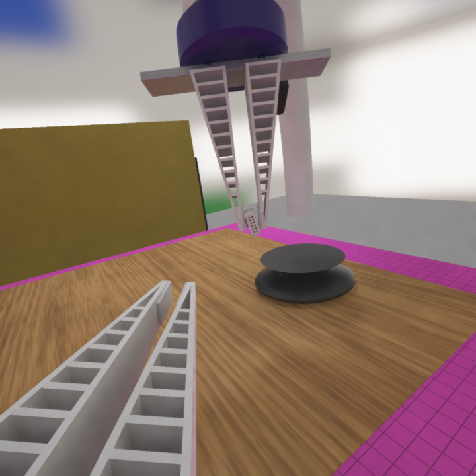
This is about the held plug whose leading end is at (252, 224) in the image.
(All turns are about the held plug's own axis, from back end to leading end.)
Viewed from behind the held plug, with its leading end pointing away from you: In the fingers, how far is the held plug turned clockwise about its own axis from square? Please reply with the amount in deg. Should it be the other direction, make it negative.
13

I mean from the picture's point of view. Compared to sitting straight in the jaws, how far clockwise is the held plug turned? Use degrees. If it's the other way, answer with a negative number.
-13
